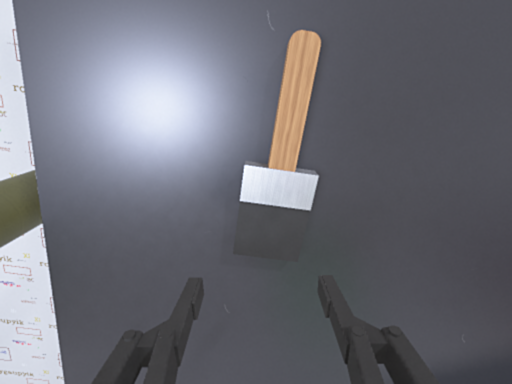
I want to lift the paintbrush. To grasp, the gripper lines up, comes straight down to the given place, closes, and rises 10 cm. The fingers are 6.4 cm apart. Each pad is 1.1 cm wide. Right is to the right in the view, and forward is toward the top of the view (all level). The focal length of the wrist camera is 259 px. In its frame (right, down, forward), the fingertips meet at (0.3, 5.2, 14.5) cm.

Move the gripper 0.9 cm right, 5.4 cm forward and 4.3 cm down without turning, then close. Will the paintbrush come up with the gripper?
No

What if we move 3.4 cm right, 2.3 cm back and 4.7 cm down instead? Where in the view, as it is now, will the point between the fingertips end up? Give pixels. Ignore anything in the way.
(303, 267)

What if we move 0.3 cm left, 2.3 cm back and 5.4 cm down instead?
(255, 262)
